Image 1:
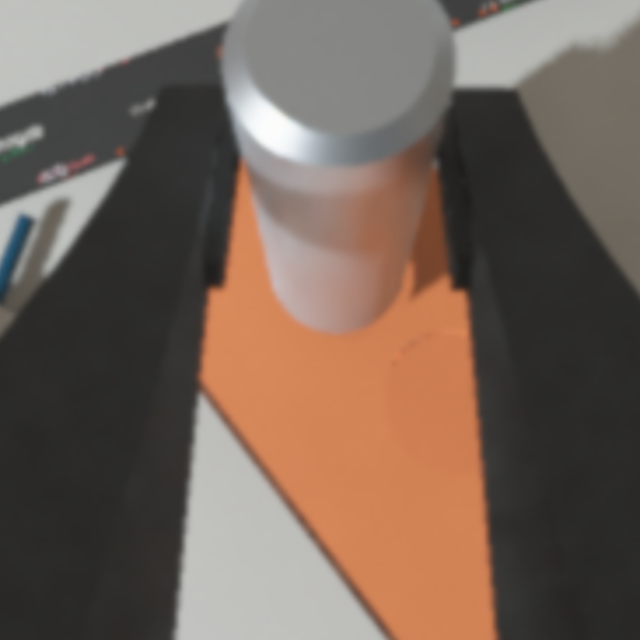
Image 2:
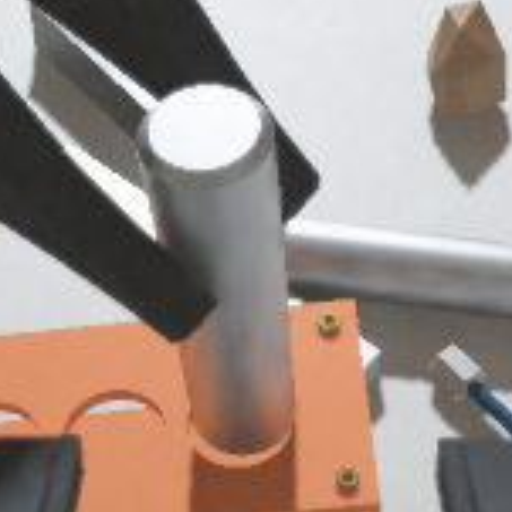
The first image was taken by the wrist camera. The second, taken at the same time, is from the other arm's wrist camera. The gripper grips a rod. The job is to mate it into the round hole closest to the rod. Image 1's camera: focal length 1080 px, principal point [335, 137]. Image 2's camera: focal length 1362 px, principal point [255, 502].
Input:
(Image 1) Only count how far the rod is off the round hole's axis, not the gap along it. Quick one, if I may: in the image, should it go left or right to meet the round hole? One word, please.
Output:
right
